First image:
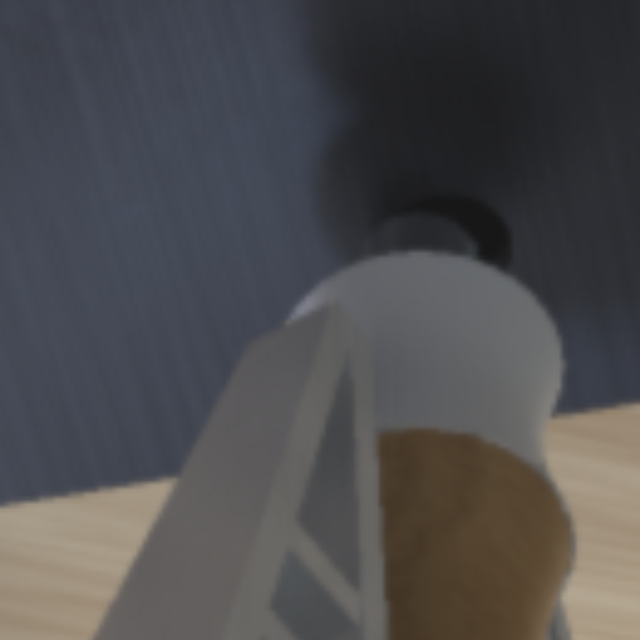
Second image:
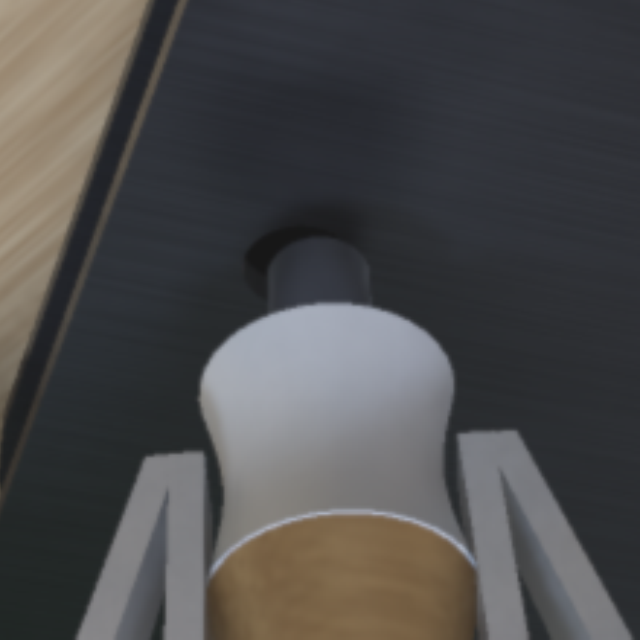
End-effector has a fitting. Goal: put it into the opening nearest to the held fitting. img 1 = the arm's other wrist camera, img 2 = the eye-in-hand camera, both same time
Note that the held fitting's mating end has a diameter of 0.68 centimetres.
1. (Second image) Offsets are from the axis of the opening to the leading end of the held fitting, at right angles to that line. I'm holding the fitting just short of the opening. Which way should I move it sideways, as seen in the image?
Left.
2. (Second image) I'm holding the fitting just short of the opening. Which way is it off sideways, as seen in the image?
Right.
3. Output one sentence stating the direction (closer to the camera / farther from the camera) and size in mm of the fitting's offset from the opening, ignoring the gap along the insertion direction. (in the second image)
The fitting is 1.2 mm closer to the camera.
